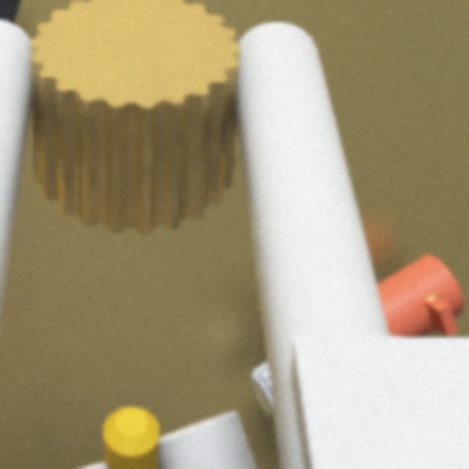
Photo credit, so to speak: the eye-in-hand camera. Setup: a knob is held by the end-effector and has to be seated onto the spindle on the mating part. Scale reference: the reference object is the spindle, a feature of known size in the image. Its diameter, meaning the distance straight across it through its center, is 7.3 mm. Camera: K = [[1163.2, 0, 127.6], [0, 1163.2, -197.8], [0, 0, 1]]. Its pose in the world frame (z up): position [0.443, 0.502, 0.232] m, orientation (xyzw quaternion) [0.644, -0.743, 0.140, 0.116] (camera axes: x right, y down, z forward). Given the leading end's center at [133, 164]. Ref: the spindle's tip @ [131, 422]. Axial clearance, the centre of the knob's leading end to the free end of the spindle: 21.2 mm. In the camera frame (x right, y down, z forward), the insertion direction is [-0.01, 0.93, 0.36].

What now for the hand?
Move the knob 24.4 mm toward the viewer. Then slide it straight on.
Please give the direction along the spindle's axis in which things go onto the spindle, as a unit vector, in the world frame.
[-0.92, 0.00, -0.39]
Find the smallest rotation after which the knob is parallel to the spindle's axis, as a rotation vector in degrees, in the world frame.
[0, 0, 0]
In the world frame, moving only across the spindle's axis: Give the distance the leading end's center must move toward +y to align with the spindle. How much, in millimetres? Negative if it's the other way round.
9.5
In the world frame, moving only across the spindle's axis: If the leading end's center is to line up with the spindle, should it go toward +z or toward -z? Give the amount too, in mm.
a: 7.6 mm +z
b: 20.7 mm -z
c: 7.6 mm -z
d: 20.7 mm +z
d
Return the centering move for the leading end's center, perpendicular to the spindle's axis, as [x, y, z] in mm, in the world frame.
[-8.8, 9.5, 20.7]
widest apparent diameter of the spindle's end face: 33 px
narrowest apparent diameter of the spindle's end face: 28 px
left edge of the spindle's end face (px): [115, 422]
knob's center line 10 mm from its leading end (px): [134, 104]
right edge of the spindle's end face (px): [147, 422]
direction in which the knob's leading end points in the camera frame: [-0.01, 0.93, 0.36]
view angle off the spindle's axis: 41°
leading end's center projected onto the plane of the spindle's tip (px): [132, 281]
